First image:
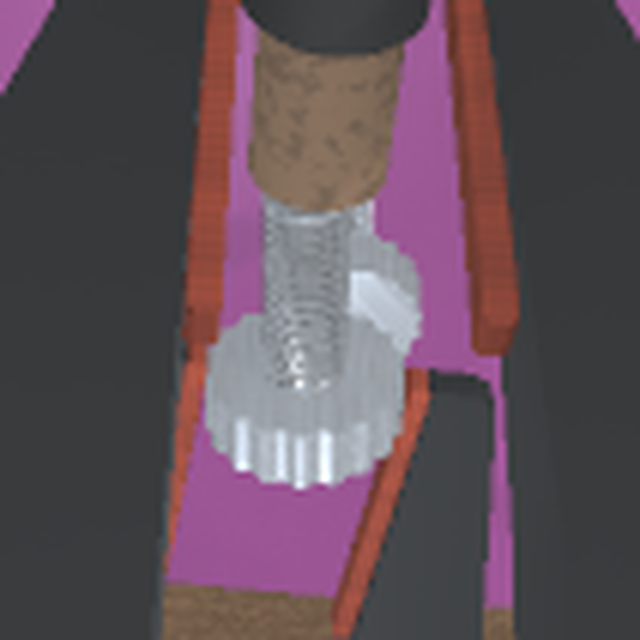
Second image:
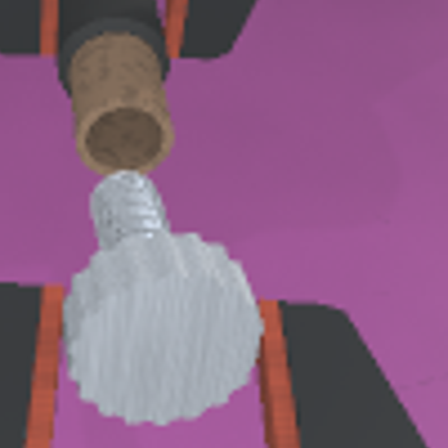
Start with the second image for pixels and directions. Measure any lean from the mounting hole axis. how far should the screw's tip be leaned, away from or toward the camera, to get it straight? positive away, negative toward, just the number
-5°

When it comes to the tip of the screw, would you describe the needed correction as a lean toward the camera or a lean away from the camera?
Toward

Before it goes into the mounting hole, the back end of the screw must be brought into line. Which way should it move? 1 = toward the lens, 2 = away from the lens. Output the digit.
2

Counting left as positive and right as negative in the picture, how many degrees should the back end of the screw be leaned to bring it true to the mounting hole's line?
5°

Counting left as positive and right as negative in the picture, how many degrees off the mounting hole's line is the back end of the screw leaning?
-5°

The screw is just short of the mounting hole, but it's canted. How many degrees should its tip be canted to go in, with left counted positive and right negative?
-5°

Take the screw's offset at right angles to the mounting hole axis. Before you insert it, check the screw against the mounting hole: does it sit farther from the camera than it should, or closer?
Farther

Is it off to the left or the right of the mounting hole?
left

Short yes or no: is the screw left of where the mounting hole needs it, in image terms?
Yes

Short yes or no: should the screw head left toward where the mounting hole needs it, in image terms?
No
